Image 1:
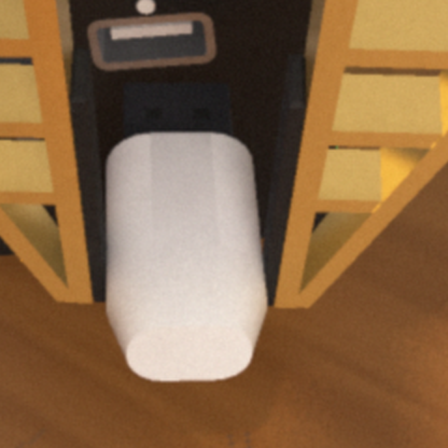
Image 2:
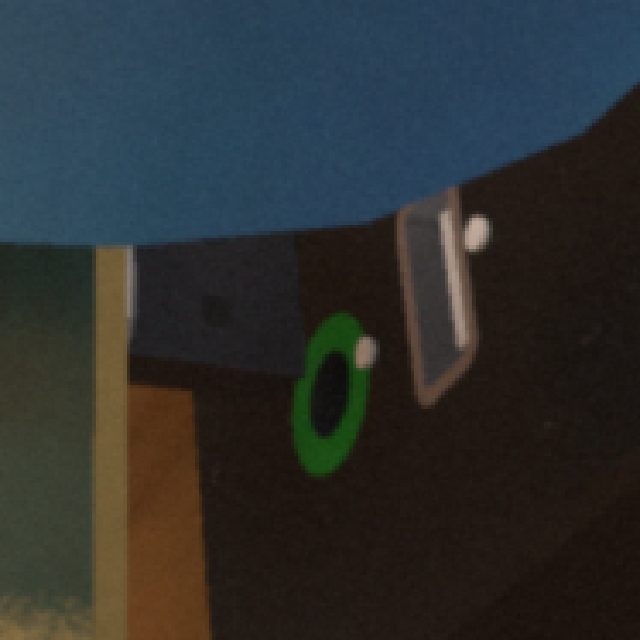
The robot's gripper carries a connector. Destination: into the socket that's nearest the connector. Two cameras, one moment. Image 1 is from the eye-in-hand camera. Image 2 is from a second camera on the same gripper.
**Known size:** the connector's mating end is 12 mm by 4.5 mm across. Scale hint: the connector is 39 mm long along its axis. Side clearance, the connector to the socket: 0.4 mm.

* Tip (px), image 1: [175, 97]
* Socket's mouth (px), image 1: [152, 41]
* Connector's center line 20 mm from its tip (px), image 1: [182, 217]
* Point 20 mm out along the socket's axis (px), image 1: [146, 156]
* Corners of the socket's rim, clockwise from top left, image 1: [95, 28], [203, 19], [207, 55], [102, 63]
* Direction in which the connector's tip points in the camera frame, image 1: [-0.06, -0.75, 0.66]
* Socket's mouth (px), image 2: [435, 281]
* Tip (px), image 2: [283, 296]
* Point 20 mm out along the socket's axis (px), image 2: [130, 227]
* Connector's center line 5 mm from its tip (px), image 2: [207, 286]
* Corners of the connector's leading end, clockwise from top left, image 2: [258, 221], [293, 189], [309, 376], [272, 404]
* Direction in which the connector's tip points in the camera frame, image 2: [0.94, 0.11, 0.33]
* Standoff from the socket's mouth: 10 mm
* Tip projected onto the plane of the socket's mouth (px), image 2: [441, 324]
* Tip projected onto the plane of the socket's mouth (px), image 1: [177, 39]

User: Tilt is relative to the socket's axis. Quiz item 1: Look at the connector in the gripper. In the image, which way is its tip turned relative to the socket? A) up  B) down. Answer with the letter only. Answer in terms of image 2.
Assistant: A

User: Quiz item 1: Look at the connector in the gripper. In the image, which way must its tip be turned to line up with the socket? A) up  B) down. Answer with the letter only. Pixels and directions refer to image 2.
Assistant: B

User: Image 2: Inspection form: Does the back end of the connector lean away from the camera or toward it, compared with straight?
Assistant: The back end leans 3.3° toward the camera.

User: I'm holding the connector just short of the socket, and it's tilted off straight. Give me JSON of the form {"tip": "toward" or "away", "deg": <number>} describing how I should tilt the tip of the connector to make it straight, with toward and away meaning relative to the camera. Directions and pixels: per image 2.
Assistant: {"tip": "toward", "deg": 3.3}

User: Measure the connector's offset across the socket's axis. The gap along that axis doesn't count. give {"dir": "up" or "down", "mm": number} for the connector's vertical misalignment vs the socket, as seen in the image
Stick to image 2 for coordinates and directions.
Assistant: {"dir": "down", "mm": 2}

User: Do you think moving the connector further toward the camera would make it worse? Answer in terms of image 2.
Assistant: Yes

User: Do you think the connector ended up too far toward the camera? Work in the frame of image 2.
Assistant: Yes

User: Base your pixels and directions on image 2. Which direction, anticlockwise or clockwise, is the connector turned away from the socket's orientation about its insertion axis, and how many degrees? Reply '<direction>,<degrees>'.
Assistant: clockwise,7.5

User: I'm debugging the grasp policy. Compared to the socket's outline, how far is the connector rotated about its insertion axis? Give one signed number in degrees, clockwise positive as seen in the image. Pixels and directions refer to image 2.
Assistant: 7.5°
